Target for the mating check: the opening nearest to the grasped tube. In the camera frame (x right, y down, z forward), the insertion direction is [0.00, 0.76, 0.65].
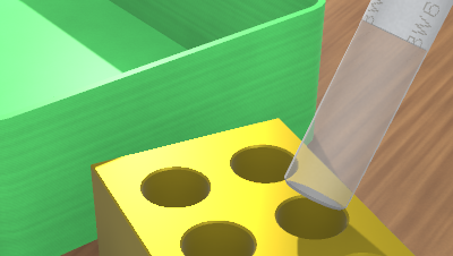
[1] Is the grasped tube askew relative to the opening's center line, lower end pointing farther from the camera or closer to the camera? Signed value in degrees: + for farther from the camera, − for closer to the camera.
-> -25
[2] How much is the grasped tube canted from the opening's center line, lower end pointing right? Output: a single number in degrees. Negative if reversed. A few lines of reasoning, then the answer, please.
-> Lower end at [313, 195]
50 mm back along its center line: [404, 16]
If it were straight, that would be at [330, 16]
The difference has a component of 76.7 px right
At about 4.25 px/mm, that's 76.7 / 4.25 = 18.0 mm
Its top leans asin(18.0 / 50) = 21° that way, so its lower end points left
Answer: -21
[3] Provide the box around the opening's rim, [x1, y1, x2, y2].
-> [277, 195, 347, 238]
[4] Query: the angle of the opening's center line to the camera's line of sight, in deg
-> 53
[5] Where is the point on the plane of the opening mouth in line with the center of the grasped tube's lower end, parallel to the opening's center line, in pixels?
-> [311, 216]
